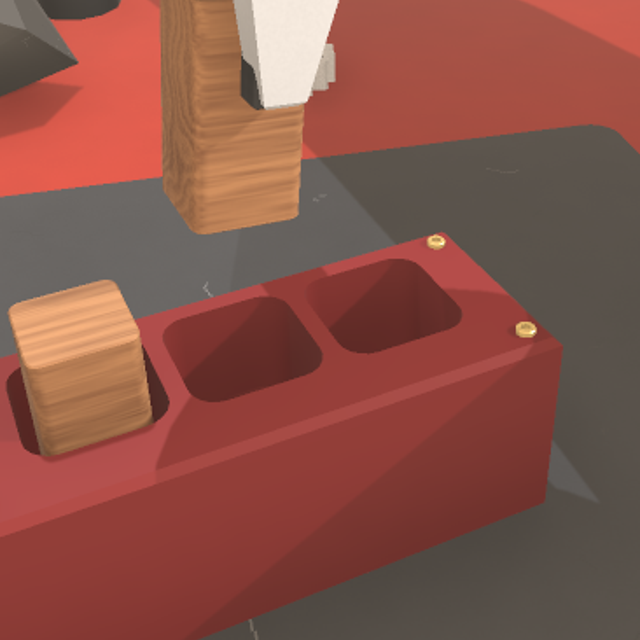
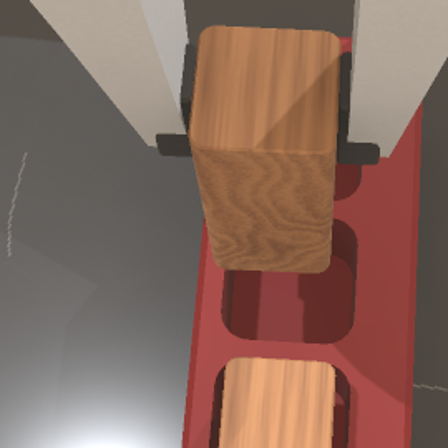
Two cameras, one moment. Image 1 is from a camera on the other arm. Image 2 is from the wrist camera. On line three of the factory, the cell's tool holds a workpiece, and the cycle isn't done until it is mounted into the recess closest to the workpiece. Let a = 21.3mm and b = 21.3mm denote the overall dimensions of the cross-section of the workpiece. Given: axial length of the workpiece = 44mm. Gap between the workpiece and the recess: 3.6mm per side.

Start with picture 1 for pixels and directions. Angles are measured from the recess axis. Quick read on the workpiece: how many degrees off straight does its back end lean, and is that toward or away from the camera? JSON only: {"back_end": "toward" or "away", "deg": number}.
{"back_end": "away", "deg": 2}
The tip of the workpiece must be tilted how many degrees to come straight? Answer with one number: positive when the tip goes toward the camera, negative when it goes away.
-2°
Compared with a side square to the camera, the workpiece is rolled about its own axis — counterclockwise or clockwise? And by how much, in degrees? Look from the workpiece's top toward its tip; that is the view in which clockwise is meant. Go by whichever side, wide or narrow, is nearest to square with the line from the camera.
counterclockwise, 22°
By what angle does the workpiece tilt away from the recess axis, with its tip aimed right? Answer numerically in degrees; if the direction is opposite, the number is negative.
-5
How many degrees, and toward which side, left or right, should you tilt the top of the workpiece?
5 degrees, left
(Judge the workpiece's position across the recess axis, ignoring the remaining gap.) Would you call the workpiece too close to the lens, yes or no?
No
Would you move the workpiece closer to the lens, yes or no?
Yes
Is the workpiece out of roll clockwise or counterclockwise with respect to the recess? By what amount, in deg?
counterclockwise, 1°
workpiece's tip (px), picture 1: (229, 201)
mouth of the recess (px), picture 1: (241, 345)
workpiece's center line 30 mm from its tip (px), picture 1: (232, 54)
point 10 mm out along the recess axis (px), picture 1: (237, 306)
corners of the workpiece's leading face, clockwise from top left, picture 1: (159, 185), (259, 169), (302, 218), (195, 237)
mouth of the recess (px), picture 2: (290, 277)
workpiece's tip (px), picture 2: (274, 219)
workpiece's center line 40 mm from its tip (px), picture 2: (266, 100)
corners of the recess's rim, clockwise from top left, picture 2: (229, 211), (359, 219), (352, 345), (218, 337)
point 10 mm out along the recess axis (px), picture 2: (289, 263)
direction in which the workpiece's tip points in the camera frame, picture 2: [-0.03, 0.38, 0.93]
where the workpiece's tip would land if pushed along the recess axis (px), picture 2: (278, 272)
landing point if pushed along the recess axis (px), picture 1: (241, 337)
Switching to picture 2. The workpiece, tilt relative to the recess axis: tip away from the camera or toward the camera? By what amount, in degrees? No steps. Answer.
toward, 6°
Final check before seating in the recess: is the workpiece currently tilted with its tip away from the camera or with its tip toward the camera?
It is tilted with its tip 6° toward the camera.
